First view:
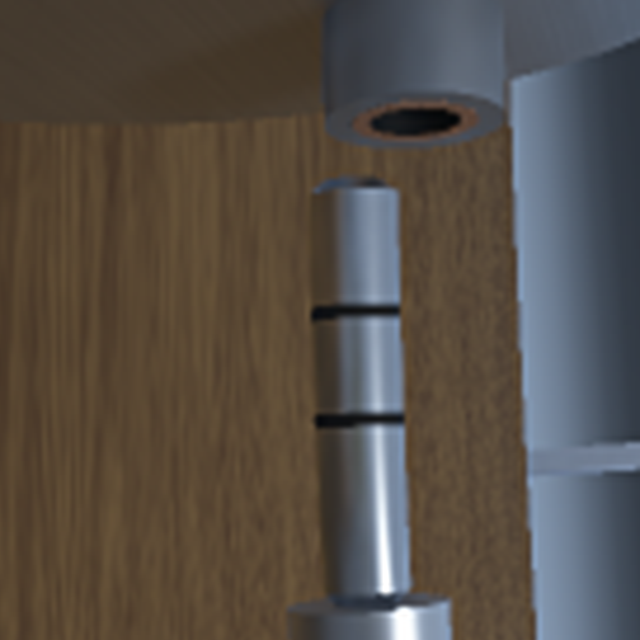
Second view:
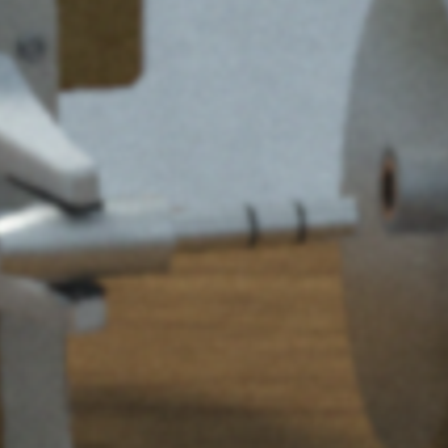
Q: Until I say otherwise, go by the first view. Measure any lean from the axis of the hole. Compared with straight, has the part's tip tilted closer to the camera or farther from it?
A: Closer to the camera.
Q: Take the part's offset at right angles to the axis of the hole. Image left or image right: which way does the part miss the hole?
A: Image left
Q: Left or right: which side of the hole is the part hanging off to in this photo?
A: left
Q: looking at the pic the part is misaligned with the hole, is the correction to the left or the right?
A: to the right
